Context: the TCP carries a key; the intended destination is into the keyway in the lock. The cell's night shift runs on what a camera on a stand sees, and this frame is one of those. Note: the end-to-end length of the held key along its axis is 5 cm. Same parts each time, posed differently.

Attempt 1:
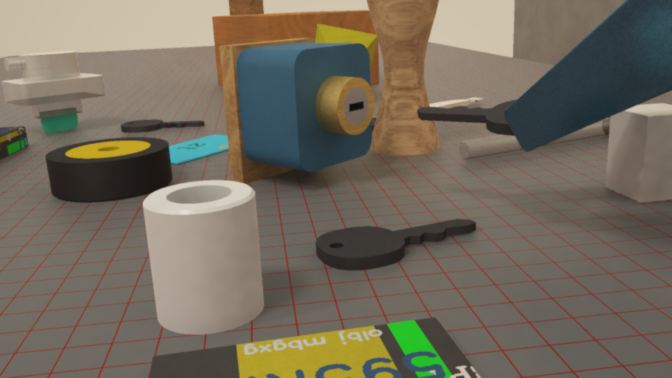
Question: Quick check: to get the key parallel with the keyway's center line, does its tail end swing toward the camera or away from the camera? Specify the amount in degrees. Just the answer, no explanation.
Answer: Toward, 5°
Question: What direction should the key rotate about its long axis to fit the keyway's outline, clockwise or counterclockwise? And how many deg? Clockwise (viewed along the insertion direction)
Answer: Clockwise, 11°
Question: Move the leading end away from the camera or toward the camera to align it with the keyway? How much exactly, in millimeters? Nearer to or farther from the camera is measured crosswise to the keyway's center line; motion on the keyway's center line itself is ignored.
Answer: 0.0 mm
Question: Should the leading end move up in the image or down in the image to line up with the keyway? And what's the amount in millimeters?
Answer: 0.0 mm
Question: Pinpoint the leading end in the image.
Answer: (419, 112)

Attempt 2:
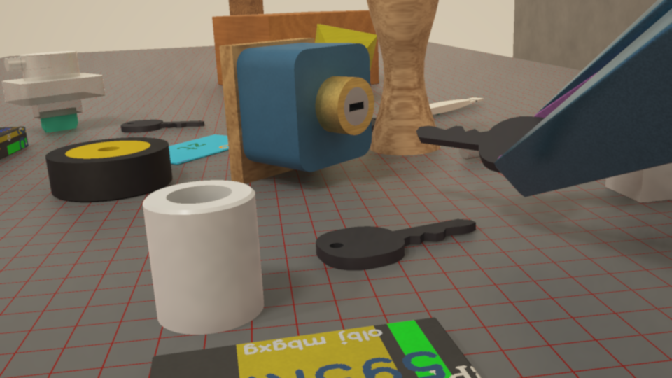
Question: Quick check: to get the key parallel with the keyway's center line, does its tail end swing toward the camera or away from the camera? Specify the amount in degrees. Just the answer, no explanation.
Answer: 0°
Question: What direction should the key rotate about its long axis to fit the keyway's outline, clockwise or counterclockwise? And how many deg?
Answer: Clockwise, 28°
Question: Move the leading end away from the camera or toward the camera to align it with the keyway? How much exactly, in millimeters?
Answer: Toward, 1.6 mm
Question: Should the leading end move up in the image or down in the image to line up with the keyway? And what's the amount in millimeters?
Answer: Up, 6.8 mm
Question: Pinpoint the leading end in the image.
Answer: (418, 131)

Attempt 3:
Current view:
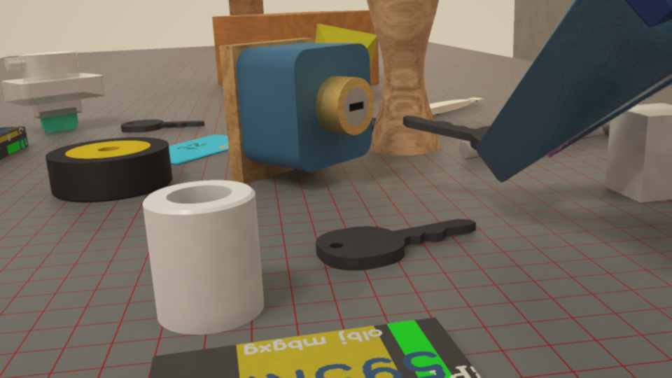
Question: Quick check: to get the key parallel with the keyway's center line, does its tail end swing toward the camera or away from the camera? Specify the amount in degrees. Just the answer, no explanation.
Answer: Toward, 12°
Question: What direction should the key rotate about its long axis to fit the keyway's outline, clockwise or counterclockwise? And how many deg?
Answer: Clockwise, 1°
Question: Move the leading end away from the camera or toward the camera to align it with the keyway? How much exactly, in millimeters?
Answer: Toward, 1.5 mm
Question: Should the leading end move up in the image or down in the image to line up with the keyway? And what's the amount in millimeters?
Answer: Up, 3.1 mm
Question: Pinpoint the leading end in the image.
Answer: (404, 119)

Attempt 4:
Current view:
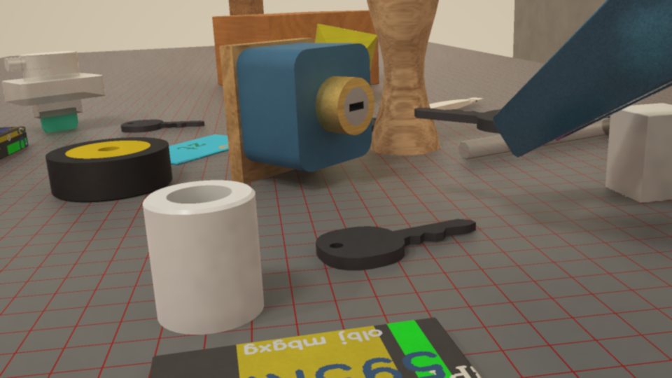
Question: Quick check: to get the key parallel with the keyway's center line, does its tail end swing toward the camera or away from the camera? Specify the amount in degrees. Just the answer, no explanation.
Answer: 0°
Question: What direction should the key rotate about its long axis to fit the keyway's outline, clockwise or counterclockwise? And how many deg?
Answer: 0°
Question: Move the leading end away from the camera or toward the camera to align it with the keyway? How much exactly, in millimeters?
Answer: 0.0 mm
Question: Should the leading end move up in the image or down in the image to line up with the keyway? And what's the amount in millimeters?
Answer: 0.0 mm
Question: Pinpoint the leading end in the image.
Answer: (416, 111)

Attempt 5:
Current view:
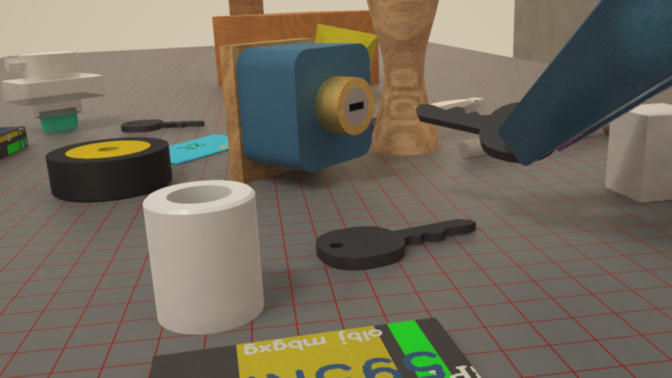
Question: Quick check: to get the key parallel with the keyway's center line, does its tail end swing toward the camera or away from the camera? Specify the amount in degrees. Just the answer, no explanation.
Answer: Toward, 2°
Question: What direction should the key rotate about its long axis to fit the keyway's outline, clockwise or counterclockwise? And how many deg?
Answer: Clockwise, 29°
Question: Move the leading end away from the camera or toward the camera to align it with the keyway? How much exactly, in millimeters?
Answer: Away, 1.9 mm
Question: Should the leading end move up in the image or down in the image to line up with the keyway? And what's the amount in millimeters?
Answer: Down, 0.8 mm
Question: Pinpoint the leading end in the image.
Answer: (418, 109)

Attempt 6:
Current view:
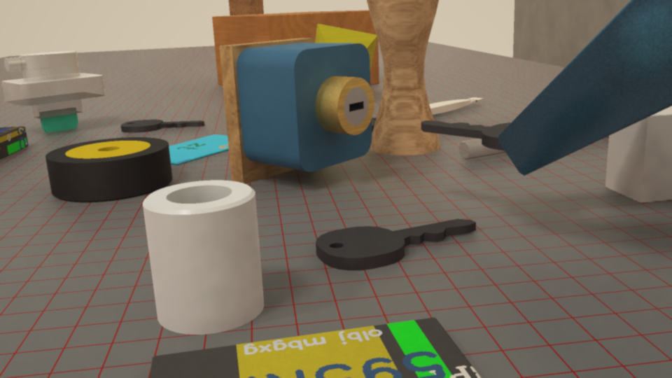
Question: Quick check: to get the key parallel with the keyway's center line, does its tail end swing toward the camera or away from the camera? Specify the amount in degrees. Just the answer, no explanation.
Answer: Away, 2°
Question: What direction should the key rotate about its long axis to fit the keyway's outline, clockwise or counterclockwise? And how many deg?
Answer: Clockwise, 2°
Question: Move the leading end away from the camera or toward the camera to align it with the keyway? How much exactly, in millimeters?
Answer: Toward, 1.0 mm
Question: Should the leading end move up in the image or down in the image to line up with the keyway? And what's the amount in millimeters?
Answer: Up, 4.2 mm
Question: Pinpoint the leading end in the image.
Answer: (423, 124)

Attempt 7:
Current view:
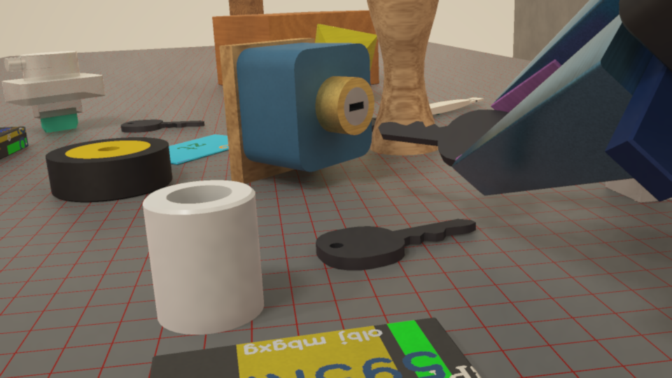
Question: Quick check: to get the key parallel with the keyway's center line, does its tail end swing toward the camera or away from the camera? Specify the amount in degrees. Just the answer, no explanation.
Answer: Toward, 1°
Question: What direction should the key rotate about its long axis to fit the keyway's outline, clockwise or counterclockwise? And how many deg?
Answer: Clockwise, 31°
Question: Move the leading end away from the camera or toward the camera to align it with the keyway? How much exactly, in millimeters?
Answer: Away, 6.0 mm
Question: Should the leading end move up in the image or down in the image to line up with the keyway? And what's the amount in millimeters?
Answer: Up, 6.8 mm
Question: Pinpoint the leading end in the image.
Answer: (381, 128)
